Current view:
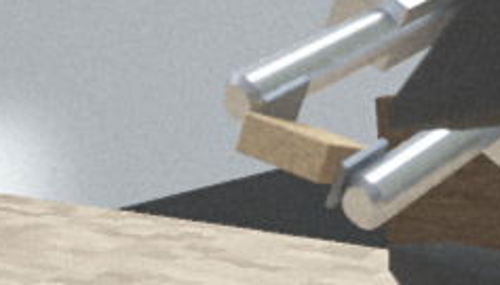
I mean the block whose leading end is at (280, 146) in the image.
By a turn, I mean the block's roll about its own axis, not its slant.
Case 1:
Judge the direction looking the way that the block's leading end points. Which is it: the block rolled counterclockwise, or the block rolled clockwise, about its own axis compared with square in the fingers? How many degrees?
18.2° clockwise

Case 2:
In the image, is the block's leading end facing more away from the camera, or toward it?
Toward
